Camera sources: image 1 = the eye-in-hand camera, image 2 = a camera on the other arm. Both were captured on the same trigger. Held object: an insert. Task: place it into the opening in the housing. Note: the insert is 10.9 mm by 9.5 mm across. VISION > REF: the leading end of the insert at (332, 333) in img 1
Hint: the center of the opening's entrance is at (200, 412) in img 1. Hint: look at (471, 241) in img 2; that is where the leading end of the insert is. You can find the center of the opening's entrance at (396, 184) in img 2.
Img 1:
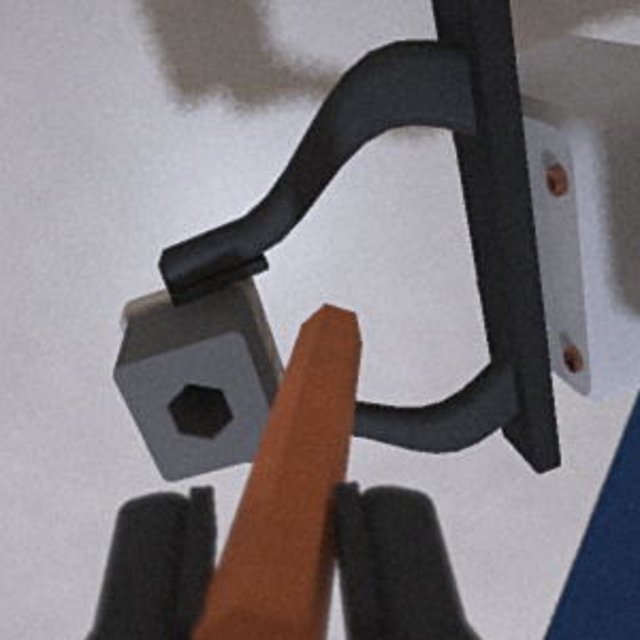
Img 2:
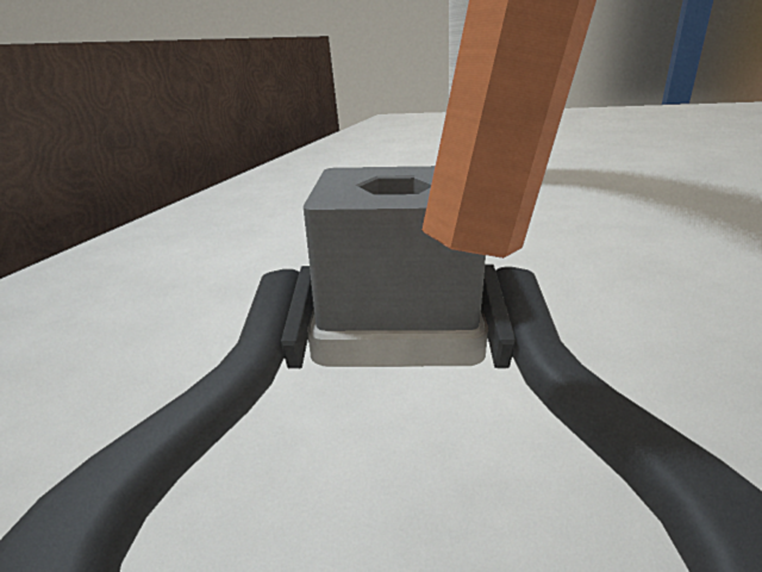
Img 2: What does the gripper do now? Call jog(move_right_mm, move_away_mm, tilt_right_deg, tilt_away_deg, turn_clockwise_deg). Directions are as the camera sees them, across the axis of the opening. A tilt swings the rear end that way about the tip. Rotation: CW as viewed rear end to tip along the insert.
jog(-9.9, 26.4, -10, -6, -3)
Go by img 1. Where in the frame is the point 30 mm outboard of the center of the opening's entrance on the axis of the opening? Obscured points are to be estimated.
(189, 513)
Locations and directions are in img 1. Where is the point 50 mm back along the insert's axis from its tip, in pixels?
(301, 464)
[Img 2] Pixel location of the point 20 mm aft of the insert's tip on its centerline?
(525, 29)
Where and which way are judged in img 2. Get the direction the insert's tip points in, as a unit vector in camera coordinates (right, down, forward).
[-0.16, 0.91, 0.39]
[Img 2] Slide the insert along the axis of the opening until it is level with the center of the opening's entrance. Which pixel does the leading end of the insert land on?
(471, 250)
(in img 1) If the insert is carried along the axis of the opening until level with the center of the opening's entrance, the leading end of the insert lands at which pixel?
(331, 331)
